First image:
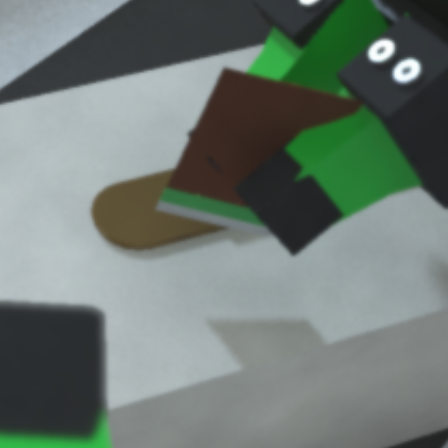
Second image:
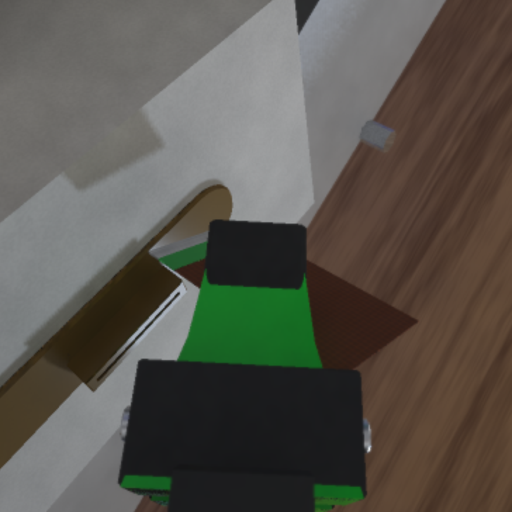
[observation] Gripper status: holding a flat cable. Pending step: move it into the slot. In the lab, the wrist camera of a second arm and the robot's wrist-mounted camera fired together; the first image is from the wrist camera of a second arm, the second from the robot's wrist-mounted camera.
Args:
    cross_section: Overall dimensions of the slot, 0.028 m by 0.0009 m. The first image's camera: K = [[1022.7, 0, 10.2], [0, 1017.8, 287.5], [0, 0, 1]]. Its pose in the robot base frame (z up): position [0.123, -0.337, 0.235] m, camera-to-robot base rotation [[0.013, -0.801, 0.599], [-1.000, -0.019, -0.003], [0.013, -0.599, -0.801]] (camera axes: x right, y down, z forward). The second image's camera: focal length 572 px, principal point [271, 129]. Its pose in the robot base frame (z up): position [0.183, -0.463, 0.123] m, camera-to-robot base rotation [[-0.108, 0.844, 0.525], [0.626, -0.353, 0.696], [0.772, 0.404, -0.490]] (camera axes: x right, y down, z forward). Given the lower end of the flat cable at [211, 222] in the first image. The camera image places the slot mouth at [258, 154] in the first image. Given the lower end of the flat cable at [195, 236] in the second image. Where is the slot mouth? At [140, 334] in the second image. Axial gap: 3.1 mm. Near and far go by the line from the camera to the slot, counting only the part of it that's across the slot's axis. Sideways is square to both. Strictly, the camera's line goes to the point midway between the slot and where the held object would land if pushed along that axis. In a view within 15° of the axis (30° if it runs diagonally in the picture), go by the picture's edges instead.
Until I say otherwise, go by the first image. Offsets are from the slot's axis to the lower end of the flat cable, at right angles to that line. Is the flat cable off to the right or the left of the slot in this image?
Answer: The left

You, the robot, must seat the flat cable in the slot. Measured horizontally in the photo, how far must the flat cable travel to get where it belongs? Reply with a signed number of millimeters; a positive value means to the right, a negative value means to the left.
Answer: +6 mm

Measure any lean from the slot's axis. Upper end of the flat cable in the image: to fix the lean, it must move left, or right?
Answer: left

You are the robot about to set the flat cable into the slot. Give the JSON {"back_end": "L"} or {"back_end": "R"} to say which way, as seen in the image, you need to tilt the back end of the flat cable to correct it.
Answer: {"back_end": "L"}

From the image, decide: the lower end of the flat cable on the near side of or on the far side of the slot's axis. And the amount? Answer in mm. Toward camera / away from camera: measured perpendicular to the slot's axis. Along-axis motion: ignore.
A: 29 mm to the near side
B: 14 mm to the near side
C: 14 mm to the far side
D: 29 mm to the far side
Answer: A

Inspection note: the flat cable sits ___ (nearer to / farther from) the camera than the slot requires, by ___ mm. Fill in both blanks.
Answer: Nearer to, 29 mm

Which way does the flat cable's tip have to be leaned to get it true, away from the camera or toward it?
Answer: Toward

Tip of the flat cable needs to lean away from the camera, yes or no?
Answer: No

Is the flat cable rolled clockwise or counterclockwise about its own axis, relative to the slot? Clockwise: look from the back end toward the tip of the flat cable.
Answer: Clockwise

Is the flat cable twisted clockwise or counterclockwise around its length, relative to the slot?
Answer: Clockwise

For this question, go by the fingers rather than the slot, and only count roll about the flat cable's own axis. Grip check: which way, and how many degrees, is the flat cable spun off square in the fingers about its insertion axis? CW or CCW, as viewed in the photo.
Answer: CW 30°

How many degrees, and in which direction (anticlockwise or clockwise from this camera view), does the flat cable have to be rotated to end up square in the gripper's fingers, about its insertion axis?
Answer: 30°, anticlockwise
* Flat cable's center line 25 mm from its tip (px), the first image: [244, 167]
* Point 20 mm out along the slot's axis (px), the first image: [275, 96]
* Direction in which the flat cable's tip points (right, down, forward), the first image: [-0.11, 0.42, 0.90]
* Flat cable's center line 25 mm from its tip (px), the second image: [267, 279]
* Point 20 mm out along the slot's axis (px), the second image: [195, 383]
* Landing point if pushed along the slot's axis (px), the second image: [186, 229]
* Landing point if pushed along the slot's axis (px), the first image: [209, 230]

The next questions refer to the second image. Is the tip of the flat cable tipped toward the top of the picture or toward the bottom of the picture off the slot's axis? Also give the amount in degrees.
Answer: 1° down
